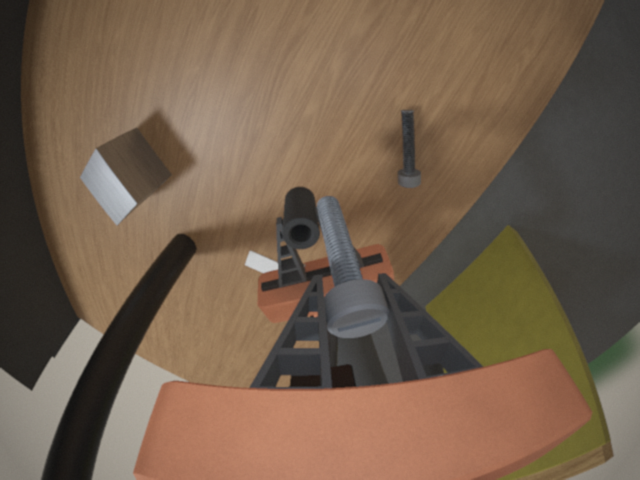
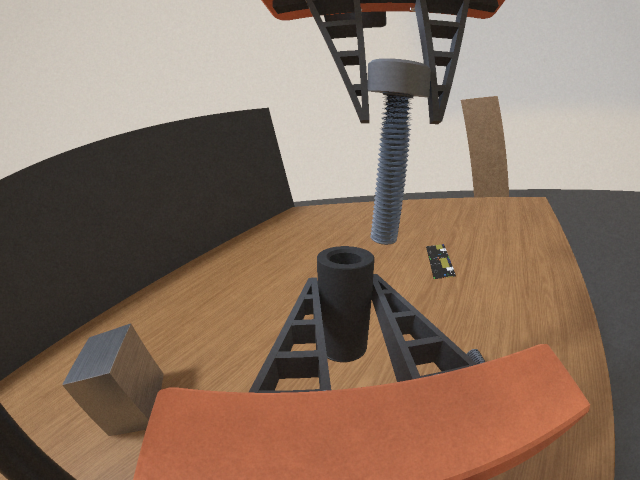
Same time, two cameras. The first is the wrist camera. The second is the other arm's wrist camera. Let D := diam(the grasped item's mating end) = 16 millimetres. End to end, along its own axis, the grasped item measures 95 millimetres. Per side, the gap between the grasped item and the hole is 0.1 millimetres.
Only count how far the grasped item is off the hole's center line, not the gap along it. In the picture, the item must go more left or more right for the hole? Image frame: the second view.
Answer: More left
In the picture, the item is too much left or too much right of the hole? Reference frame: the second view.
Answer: Too much right
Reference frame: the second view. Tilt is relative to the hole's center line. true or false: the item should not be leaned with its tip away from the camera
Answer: true
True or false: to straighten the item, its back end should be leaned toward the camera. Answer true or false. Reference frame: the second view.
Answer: false
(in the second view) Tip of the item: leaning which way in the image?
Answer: Left
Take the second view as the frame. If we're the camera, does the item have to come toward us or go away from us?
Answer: toward us
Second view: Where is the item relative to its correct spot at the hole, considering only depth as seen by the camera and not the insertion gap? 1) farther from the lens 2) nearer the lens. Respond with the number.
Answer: 1
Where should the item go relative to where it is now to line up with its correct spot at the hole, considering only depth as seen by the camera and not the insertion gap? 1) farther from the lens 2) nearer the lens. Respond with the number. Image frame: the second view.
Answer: 2
